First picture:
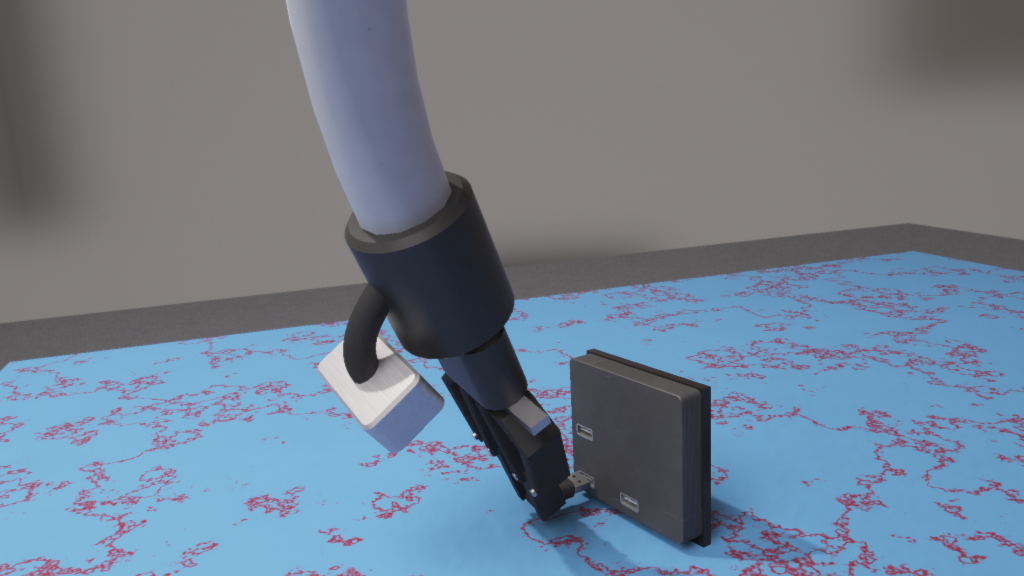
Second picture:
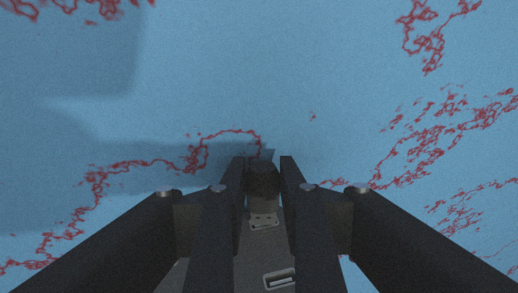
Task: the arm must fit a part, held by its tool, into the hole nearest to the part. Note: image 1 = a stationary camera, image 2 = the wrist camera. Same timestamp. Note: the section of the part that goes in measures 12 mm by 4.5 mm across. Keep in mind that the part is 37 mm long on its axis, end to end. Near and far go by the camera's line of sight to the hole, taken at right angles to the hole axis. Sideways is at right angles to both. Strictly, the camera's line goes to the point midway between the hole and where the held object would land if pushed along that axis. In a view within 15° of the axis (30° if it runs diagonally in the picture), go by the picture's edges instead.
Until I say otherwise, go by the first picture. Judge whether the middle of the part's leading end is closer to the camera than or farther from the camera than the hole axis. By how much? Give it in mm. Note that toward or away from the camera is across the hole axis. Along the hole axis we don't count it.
Closer, 1 mm
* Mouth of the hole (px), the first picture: [586, 479]
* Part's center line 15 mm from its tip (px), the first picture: [563, 487]
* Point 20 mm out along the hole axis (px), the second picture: [263, 195]
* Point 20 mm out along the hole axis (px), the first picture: [558, 489]
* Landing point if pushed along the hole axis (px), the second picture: [263, 223]
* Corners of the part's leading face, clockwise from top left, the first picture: [578, 470], [591, 481], [590, 488], [577, 476]

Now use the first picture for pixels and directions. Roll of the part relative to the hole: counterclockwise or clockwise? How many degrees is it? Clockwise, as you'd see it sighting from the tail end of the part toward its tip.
Clockwise, 13°

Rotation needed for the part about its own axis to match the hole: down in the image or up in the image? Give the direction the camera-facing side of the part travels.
Up
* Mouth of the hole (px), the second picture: [263, 221]
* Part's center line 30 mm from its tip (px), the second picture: [262, 178]
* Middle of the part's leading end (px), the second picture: [263, 221]
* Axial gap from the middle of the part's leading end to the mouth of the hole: 2 mm
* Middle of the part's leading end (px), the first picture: [584, 479]
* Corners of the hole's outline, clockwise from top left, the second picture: [250, 220], [274, 215], [277, 223], [252, 229]

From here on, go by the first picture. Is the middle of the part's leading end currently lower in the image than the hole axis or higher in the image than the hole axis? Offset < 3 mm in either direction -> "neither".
neither
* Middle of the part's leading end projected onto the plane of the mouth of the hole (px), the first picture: [586, 478]
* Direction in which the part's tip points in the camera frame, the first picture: [0.83, -0.16, 0.54]

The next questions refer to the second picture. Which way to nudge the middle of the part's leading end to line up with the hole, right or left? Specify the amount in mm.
0 mm

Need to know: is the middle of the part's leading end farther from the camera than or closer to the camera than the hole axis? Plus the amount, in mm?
Closer, 1 mm
